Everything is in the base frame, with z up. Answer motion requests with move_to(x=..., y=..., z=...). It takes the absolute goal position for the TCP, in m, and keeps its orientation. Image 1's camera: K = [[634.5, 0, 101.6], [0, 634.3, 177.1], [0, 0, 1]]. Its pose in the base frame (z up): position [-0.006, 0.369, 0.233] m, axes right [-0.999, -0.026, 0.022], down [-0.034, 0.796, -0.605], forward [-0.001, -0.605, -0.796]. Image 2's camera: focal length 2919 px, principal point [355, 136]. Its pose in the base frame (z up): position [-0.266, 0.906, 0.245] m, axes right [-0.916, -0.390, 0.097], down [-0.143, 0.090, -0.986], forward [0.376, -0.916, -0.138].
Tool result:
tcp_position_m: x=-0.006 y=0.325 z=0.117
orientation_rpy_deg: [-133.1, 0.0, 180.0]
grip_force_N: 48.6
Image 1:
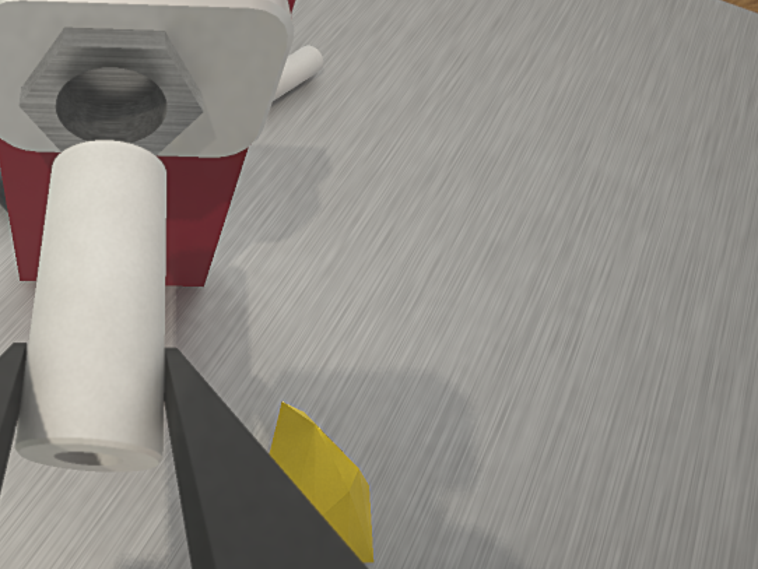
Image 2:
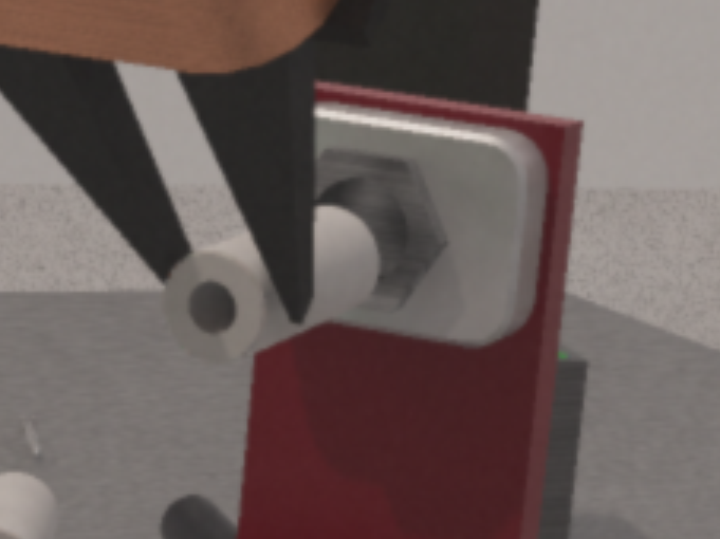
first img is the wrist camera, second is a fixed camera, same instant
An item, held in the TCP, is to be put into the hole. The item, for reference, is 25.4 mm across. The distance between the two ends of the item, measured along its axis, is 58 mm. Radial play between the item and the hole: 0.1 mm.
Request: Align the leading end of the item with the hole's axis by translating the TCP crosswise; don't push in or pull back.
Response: move_to(x=-0.006, y=0.325, z=0.122)
